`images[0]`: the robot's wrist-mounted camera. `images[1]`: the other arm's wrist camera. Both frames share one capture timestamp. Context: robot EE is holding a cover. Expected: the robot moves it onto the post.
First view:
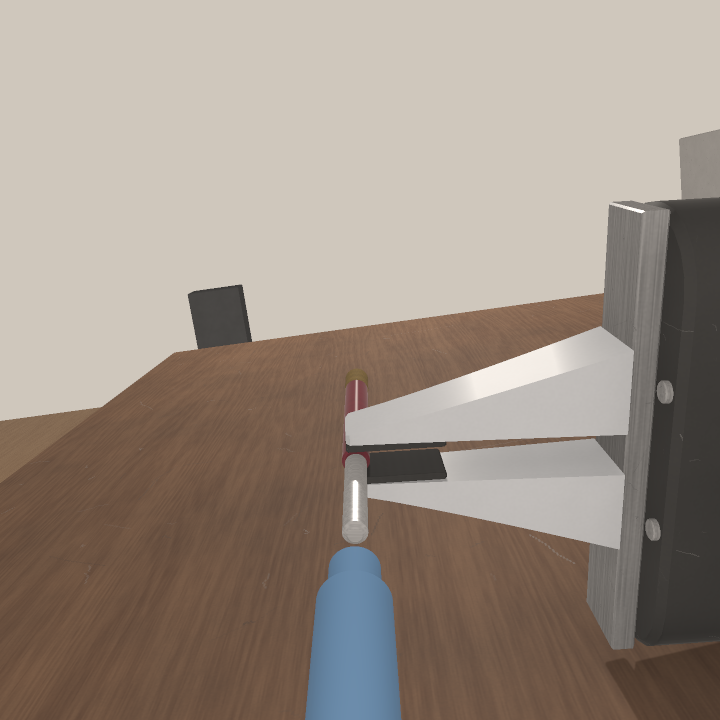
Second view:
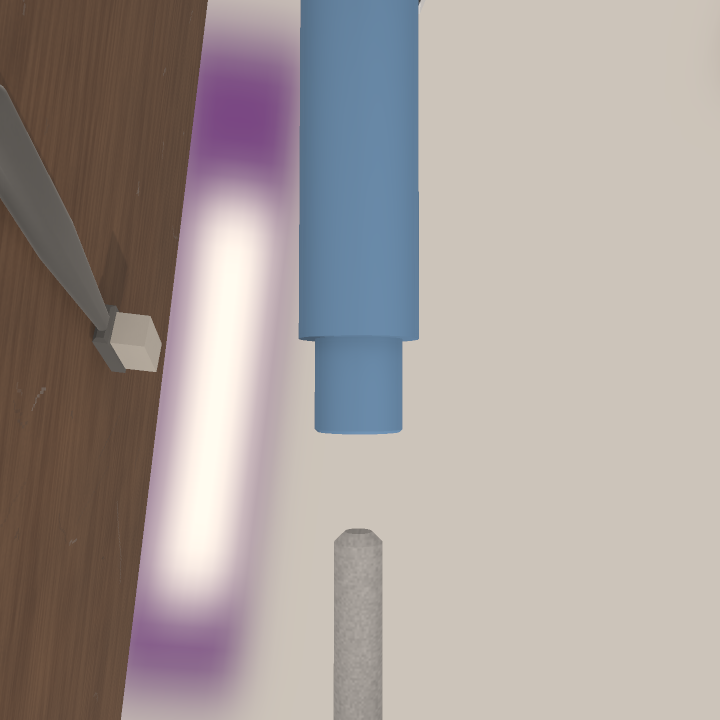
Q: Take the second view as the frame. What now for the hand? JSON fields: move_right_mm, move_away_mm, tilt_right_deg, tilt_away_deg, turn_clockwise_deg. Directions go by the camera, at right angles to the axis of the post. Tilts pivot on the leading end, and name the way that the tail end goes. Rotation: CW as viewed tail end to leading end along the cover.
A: {"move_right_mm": 0.0, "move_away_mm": 0.0, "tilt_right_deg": 0, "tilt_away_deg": 0, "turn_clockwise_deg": 0}
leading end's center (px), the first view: [354, 568]
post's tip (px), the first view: [355, 535]
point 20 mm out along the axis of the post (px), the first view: [354, 602]
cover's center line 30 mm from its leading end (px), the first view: [353, 697]
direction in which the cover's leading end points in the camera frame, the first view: [0.00, -0.31, 0.95]
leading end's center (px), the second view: [358, 431]
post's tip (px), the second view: [358, 531]
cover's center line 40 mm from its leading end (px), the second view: [359, 60]
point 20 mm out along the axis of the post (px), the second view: [358, 342]
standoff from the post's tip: 10.5 mm
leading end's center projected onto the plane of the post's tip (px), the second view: [358, 531]
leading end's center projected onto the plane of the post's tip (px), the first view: [355, 535]
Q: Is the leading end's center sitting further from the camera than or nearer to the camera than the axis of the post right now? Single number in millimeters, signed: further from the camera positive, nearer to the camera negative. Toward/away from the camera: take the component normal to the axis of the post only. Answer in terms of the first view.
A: 0.0
